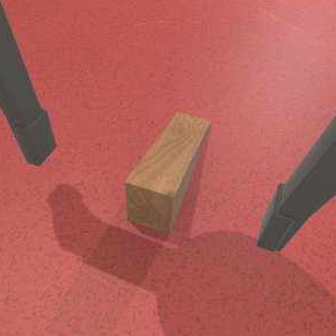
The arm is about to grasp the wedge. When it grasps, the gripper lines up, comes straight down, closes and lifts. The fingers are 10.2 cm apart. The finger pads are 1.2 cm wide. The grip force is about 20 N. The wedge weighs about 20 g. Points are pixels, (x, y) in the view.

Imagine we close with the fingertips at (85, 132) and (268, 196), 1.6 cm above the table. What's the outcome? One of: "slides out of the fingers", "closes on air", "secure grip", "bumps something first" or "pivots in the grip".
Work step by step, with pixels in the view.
Way in: clear.
The fingers overlap it by 0.8 cm from their tips.
Width at the pads: 2.2 cm
Once gripped, the pads press on it head-on.
Weight: about 20 g
Center of mass: (168, 168), 0.1 cm horizontally from the middle of where it's gripped
The pads can hold that.
Answer: secure grip
